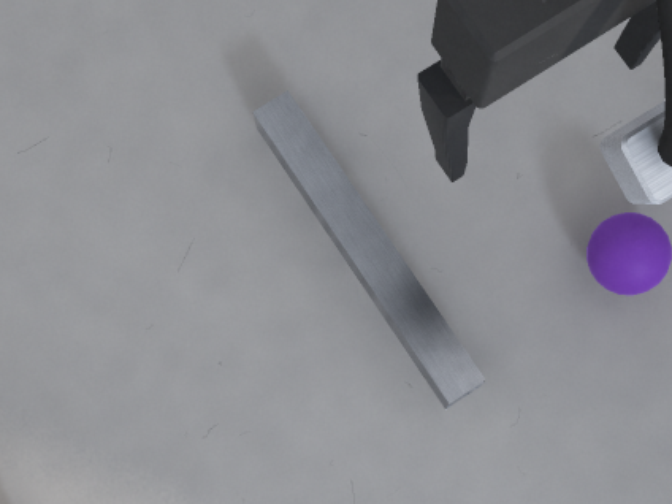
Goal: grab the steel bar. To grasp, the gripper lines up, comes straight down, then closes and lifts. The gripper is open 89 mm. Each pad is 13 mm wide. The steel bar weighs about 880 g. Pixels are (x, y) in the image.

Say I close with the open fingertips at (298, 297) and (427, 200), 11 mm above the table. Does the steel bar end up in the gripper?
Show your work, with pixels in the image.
Way in: clear.
The fingers overlap it by 14 mm from their tips.
Width at the pads: 23 mm
Once gripped, the pads press on it about 5° from head-on.
Weight: about 880 g
Center of mass: (366, 248), 1 mm horizontally from the middle of where it's gripped
The pads can hold that.
Answer: Yes.
